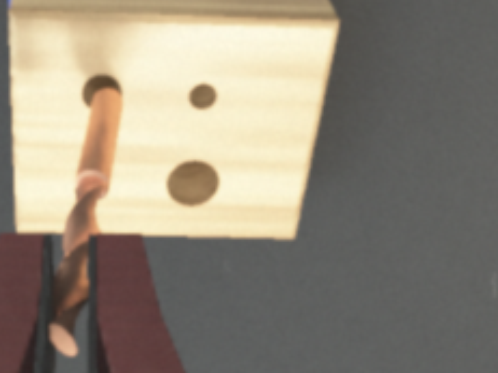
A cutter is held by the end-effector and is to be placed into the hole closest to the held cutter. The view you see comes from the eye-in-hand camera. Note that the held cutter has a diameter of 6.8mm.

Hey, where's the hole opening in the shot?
(102, 93)

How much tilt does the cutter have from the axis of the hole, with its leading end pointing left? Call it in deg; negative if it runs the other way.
-5.6

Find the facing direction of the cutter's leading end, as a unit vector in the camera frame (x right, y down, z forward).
[0.08, -0.64, 0.76]

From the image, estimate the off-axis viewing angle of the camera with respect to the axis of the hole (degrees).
26.0 degrees

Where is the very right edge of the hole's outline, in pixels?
(122, 93)

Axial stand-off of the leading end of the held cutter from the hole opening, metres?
0.005 m

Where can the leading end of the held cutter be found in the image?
(108, 101)

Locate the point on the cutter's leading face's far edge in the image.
(108, 113)

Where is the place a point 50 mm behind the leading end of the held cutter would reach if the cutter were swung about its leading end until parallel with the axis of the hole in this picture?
(111, 231)

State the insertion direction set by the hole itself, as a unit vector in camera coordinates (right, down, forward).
[-0.01, -0.65, 0.76]

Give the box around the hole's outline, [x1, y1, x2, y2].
[81, 74, 122, 112]

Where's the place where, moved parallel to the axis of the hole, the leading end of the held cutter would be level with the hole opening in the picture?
(107, 91)

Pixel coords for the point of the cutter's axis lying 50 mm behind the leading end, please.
(83, 229)

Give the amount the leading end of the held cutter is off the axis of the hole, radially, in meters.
0.001 m
